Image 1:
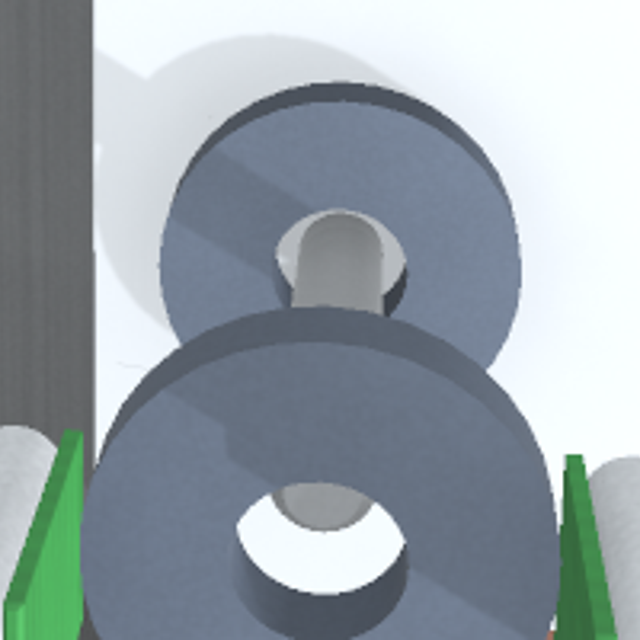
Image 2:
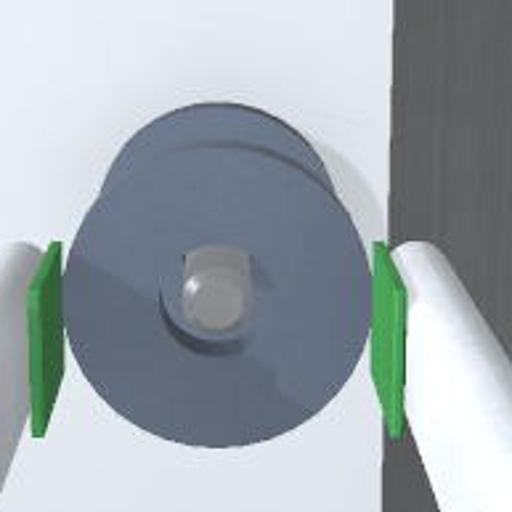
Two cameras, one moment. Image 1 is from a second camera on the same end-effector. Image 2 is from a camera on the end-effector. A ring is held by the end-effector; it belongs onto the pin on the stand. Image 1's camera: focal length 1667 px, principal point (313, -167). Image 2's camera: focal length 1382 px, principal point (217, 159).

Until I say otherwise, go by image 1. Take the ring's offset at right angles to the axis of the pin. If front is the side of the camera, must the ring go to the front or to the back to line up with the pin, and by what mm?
To the front, 2.3 mm.
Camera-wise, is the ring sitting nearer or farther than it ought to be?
farther
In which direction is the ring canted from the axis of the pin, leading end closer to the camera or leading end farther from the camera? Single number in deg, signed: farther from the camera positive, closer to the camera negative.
0
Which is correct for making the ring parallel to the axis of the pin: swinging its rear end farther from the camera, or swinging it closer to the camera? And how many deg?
0°
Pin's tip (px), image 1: (322, 492)
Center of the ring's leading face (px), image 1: (321, 517)
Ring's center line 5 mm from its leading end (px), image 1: (319, 553)
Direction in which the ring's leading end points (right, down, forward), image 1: [0.05, -0.21, 0.98]
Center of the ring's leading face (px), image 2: (217, 287)
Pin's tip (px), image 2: (217, 303)
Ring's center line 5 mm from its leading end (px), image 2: (217, 298)
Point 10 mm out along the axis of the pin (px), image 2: (217, 327)
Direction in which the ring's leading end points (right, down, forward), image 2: [0.00, -0.19, 0.98]
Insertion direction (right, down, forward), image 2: [0.00, -0.19, 0.98]
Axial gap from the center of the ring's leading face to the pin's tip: 0.2 mm
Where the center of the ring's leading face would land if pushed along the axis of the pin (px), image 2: (217, 287)
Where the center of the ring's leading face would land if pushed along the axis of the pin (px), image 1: (321, 516)
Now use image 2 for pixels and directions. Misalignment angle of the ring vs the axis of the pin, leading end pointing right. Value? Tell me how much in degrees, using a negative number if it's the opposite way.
0
